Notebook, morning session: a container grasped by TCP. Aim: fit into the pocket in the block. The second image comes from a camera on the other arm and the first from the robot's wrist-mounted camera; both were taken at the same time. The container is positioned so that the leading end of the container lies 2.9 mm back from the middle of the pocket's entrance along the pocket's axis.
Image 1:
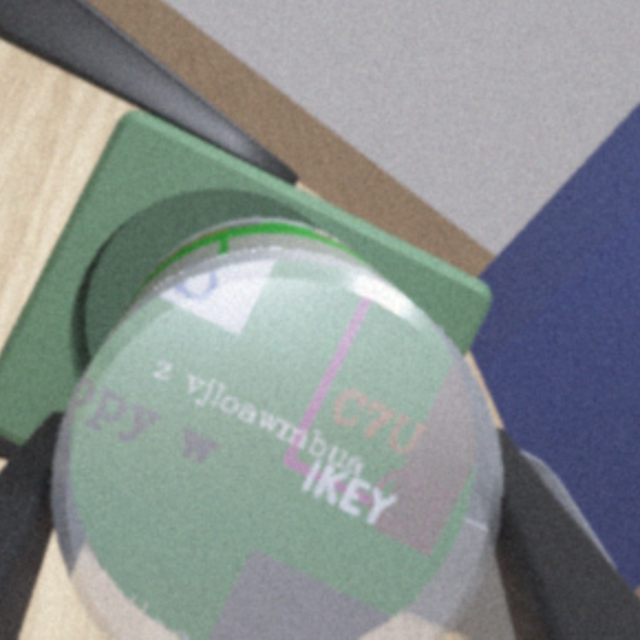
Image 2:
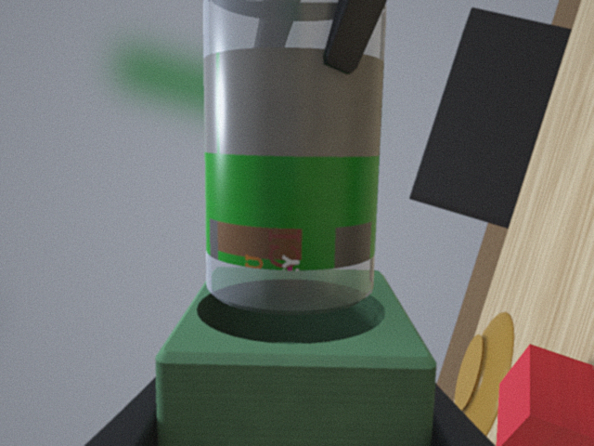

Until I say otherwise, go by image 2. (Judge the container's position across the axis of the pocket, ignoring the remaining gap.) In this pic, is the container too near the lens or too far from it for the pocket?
Too far

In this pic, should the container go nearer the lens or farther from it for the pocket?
Nearer

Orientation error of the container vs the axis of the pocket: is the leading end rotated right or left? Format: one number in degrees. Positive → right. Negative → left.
0

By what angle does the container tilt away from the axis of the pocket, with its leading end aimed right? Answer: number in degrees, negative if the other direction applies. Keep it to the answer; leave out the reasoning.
0
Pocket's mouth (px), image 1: [218, 336]
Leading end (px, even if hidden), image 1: [261, 356]
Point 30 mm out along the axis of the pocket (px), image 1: [216, 364]
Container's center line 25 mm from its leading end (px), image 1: [264, 382]
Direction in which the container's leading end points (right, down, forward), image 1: [-0.05, 0.03, 1.00]
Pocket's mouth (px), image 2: [291, 305]
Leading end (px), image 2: [290, 287]
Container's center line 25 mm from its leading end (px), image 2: [291, 214]
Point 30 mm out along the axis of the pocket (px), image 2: [292, 212]
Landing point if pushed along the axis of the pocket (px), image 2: [289, 296]
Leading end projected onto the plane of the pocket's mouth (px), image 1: [261, 354]
